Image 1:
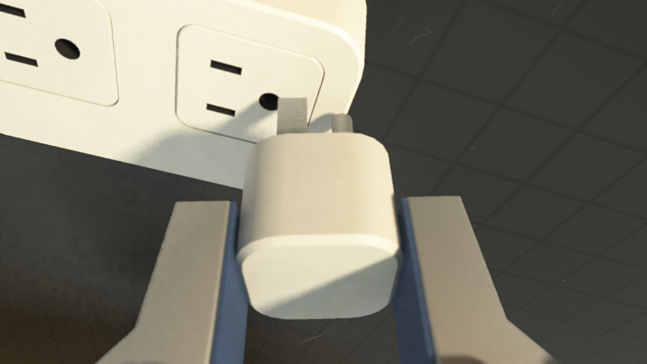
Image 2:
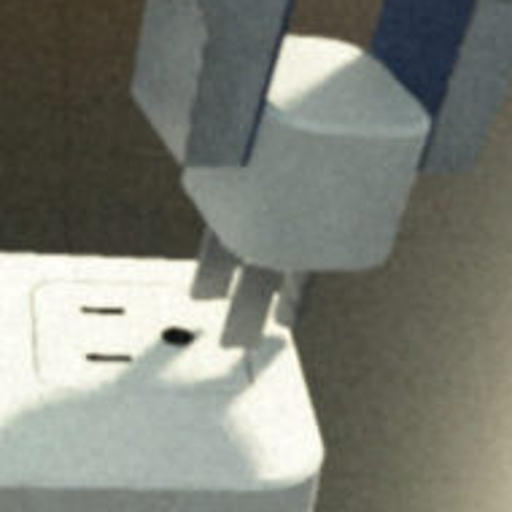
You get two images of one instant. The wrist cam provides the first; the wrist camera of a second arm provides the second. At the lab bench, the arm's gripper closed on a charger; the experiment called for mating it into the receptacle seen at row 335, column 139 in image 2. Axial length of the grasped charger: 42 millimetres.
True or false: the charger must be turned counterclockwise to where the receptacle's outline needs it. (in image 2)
False
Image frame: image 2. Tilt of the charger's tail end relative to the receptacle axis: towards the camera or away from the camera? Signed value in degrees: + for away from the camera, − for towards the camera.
1
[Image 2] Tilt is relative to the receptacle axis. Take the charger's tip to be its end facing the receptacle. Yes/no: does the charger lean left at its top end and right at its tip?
no
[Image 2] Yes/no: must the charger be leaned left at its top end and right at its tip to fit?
yes
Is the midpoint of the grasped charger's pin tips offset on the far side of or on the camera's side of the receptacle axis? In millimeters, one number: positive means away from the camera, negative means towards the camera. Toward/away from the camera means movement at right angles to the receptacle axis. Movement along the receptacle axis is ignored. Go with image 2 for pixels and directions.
3.8
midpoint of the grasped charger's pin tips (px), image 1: (316, 119)
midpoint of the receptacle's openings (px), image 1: (245, 95)
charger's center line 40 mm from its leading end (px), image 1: (319, 274)
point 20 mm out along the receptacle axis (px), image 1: (226, 157)
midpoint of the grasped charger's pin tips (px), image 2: (251, 322)
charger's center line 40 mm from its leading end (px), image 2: (321, 92)
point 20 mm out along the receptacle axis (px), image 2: (155, 219)
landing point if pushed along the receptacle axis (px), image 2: (249, 337)
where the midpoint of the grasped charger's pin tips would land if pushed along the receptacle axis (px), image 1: (317, 112)
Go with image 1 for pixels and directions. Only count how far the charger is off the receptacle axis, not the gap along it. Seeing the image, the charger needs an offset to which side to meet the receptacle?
The left
